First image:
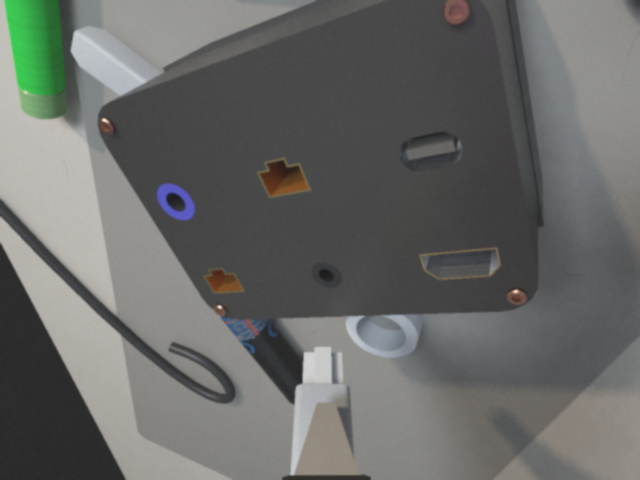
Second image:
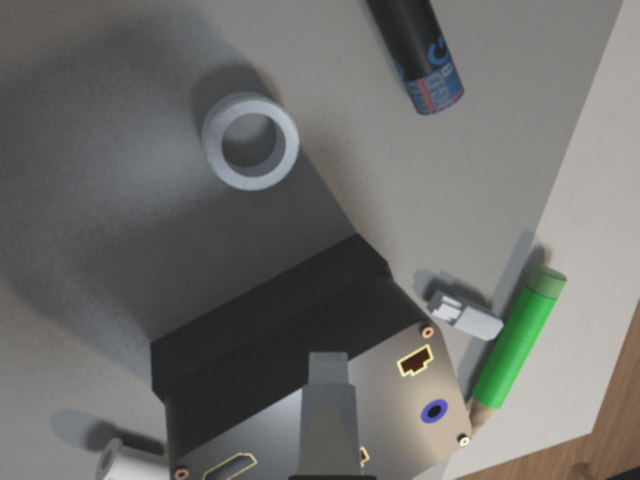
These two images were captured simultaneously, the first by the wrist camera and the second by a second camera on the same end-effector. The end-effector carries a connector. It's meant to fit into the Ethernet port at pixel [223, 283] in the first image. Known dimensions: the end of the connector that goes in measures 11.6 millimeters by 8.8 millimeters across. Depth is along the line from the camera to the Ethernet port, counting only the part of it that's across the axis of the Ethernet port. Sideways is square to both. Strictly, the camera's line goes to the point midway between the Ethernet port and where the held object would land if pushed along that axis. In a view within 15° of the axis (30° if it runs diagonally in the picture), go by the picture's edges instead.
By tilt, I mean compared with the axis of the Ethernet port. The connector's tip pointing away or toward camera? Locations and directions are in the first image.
away

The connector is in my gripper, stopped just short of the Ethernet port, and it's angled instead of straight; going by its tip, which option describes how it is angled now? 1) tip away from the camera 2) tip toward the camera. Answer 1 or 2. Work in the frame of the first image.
1

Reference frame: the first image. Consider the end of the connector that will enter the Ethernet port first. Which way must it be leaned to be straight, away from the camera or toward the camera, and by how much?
Toward the camera, 13.9°

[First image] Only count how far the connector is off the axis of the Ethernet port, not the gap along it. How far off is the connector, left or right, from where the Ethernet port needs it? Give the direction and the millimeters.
39.4 mm right

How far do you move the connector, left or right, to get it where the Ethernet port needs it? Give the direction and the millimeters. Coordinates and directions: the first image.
39.4 mm left

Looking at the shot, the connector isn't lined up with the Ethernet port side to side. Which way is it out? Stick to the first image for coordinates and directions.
Right

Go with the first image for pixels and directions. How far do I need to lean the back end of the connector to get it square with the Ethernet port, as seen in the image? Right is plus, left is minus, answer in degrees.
-15.1°

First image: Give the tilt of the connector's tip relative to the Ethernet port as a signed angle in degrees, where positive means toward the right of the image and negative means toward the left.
-15.1°

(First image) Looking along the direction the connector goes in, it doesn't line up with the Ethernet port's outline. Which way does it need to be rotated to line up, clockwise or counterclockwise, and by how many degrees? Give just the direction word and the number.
counterclockwise 20.4

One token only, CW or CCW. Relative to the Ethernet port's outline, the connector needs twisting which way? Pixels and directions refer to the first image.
CCW
